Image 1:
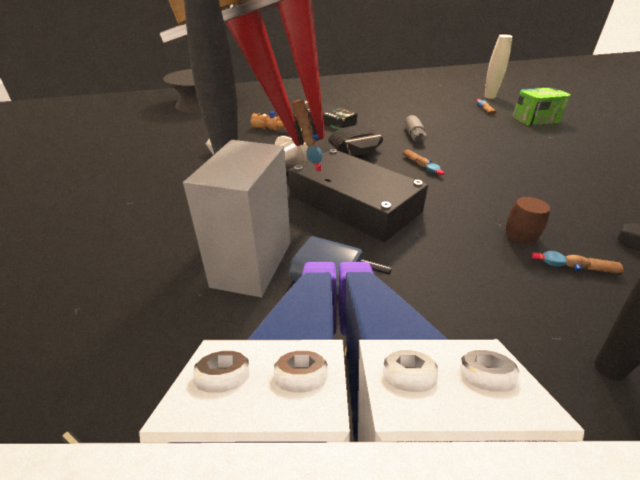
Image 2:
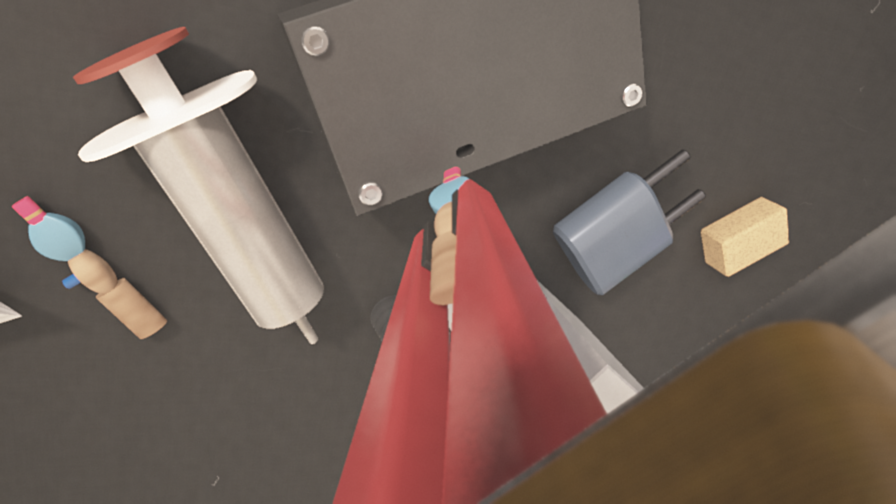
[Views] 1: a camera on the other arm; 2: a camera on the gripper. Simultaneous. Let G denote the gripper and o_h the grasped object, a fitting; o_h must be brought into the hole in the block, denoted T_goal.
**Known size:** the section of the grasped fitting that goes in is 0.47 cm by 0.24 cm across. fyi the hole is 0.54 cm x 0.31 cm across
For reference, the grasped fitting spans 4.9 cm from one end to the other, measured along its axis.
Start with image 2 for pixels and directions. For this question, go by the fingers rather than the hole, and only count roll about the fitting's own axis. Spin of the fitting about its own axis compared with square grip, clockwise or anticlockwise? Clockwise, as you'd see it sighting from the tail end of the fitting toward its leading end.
clockwise

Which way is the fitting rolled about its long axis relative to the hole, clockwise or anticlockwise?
anticlockwise

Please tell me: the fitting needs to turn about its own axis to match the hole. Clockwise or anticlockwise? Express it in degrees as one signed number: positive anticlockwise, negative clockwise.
-12

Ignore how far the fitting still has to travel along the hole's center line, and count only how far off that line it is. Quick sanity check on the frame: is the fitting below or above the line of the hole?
Below

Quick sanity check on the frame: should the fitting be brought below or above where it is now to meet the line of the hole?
Above

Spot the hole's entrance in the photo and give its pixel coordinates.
(465, 151)

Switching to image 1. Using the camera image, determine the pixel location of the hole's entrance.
(327, 180)

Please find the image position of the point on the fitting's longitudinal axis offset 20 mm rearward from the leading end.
(310, 143)

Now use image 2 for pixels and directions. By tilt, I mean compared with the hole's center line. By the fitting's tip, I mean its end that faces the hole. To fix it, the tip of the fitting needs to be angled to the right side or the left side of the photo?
It needs to be angled to the left side.

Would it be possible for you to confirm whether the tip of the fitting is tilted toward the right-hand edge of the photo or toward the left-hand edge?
It is tilted toward the right-hand edge.

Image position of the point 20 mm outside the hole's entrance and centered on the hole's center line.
(493, 174)

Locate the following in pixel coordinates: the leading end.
(452, 172)

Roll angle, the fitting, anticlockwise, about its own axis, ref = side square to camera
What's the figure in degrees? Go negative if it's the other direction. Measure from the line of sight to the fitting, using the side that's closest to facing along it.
25

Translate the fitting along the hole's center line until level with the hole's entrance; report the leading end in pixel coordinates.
(445, 165)

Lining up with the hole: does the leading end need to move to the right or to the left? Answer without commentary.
right

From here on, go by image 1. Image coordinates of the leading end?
(319, 170)

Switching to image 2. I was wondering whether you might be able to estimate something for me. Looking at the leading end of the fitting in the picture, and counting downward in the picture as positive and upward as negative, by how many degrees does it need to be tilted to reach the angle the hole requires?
+8°

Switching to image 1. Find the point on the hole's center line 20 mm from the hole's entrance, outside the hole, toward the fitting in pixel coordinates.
(328, 154)

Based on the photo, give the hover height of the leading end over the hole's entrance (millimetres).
6.0 mm

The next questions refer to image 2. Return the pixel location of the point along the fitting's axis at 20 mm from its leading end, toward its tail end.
(452, 212)

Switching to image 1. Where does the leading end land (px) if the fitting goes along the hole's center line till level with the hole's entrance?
(319, 178)

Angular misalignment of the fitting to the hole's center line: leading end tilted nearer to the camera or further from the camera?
nearer

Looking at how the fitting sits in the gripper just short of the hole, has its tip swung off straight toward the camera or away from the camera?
Its tip has swung 11° toward the camera.

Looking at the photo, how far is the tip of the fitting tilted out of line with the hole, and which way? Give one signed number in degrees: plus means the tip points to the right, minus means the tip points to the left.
17°

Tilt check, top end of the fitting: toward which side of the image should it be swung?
Right
